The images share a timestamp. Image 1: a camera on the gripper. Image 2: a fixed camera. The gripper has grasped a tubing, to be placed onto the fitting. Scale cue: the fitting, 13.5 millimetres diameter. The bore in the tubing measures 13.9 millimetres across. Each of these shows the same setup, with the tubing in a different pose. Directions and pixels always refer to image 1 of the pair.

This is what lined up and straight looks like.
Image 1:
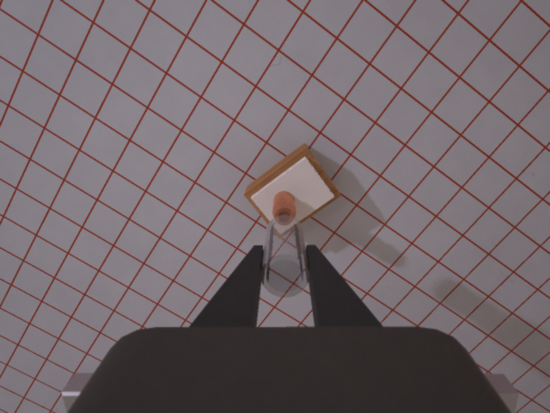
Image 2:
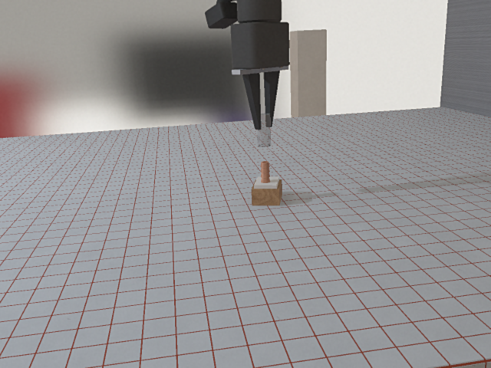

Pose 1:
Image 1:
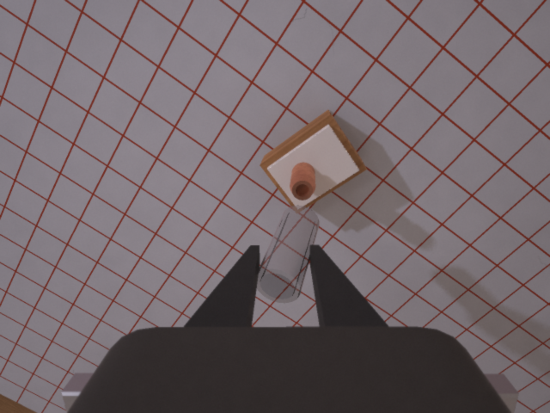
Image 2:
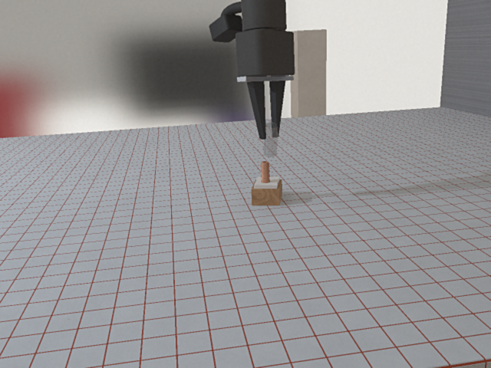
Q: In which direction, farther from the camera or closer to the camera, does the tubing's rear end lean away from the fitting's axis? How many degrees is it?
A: farther, 12.4°

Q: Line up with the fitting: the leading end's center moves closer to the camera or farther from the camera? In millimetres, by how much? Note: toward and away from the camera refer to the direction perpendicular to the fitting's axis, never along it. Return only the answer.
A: closer, 10.8 mm
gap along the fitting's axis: 12.7 mm

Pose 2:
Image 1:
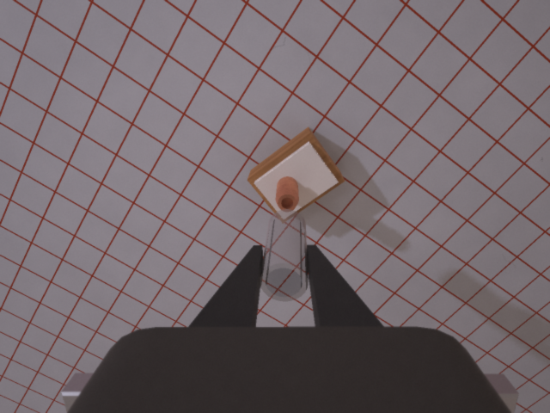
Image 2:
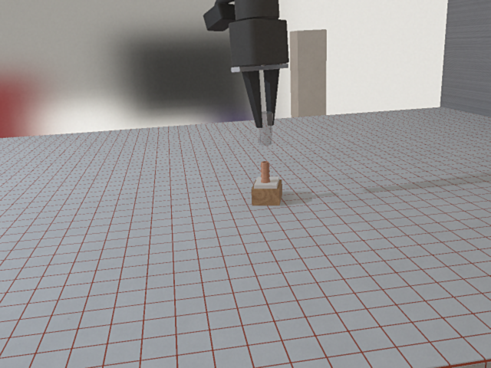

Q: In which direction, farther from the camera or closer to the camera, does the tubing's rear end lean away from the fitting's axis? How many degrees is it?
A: farther, 5.4°

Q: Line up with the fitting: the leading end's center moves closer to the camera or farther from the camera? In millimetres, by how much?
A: closer, 1.7 mm
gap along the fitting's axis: 25.5 mm

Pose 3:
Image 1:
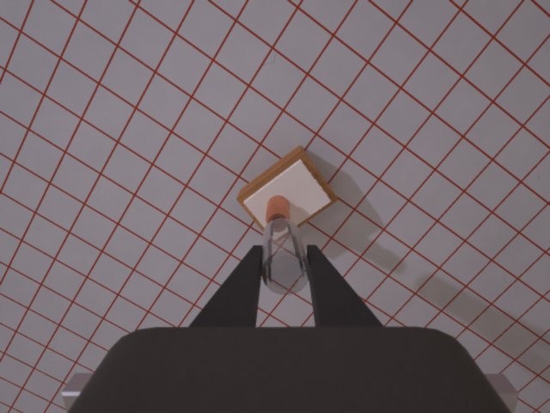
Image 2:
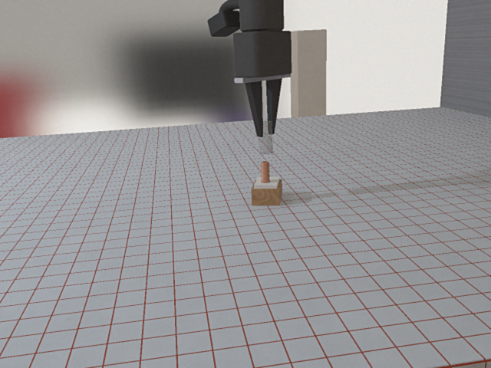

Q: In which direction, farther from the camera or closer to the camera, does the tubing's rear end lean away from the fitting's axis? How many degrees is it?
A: closer, 4.2°

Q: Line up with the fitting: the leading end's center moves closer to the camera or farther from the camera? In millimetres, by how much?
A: closer, 1.9 mm
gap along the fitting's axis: 12.5 mm

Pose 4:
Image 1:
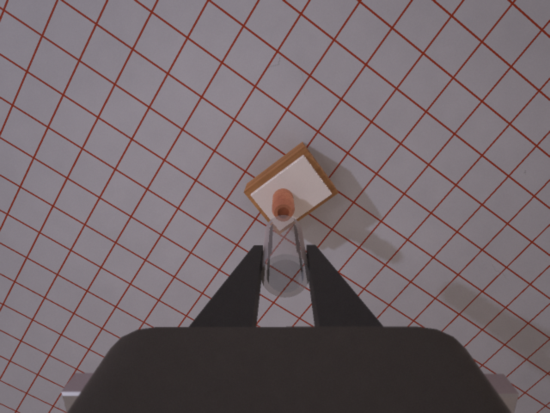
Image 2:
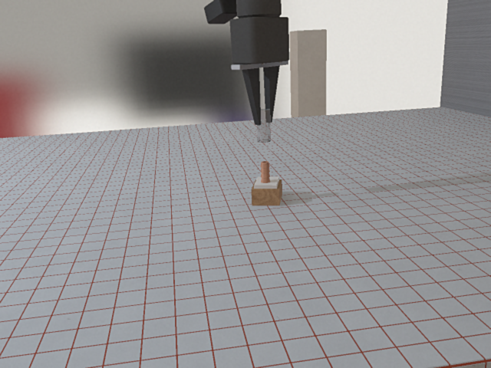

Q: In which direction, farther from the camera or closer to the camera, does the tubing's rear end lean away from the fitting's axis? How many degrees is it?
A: 0.0°

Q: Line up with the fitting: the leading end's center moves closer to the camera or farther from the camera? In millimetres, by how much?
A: 0.0 mm
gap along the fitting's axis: 29.0 mm

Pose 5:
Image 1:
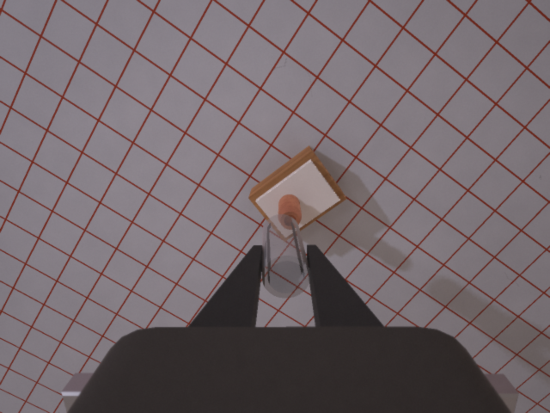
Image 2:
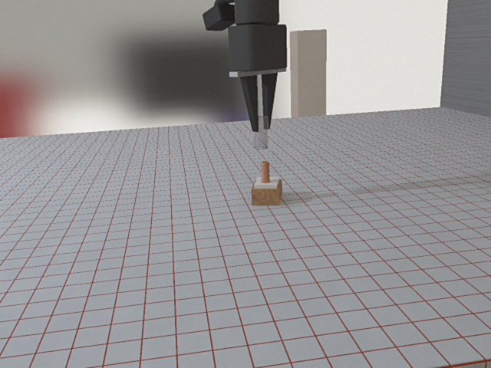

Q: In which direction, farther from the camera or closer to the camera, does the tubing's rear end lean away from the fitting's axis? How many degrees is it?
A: farther, 1.4°

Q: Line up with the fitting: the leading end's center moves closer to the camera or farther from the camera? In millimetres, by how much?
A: farther, 2.1 mm
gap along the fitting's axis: 20.3 mm
